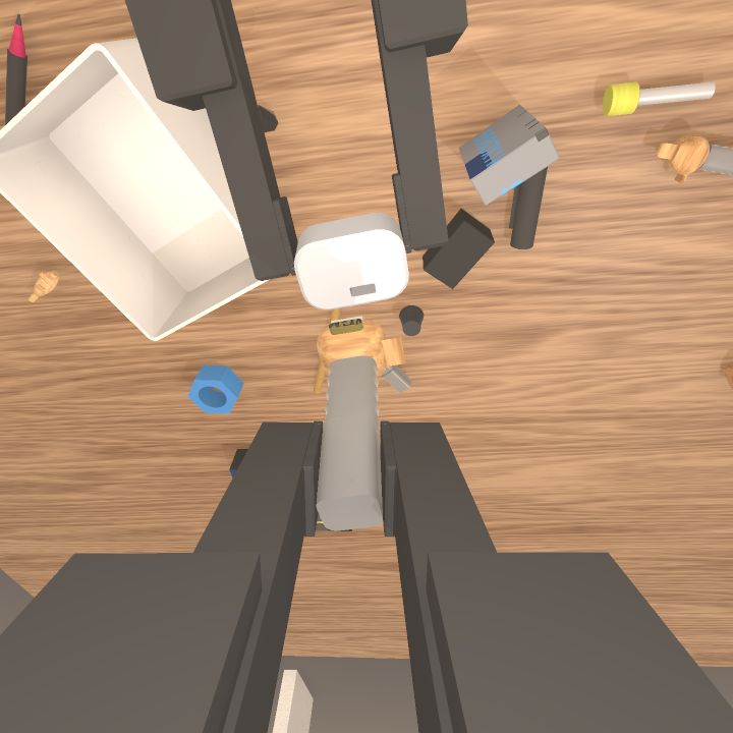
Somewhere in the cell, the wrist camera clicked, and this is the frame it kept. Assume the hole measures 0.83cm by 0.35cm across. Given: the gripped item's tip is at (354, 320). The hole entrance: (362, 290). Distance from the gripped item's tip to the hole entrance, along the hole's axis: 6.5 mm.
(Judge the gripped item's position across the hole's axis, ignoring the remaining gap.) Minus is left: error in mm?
-3 mm
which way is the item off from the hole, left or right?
left
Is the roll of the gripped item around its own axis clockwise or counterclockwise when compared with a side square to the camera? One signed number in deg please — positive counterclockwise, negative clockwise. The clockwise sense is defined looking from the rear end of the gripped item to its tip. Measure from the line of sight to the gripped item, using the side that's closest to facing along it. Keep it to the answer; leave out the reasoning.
+13
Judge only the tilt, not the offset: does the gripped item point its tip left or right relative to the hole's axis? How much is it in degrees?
2 deg right
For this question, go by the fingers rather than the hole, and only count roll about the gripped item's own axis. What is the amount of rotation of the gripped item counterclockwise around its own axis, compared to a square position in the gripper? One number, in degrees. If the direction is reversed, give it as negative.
+12
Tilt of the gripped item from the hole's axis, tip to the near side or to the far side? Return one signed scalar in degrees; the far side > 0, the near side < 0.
-1
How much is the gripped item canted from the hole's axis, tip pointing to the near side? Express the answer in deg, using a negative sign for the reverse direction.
+1
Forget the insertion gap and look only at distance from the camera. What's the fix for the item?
Move it toward the camera.
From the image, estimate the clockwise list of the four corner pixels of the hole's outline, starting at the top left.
(349, 288), (374, 283), (376, 292), (351, 297)
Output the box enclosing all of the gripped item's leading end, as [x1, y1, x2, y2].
[343, 315, 364, 325]
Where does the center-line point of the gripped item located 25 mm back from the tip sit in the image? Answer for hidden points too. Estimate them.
(353, 368)
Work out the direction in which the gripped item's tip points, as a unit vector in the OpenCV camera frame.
[-0.01, -0.63, 0.78]
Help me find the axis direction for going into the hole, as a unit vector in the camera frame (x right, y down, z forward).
[-0.04, -0.61, 0.79]
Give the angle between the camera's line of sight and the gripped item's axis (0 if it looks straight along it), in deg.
33
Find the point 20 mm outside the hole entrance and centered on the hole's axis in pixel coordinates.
(365, 323)
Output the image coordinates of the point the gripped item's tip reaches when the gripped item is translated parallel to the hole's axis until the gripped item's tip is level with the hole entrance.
(353, 310)
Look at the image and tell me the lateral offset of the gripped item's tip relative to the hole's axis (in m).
0.008
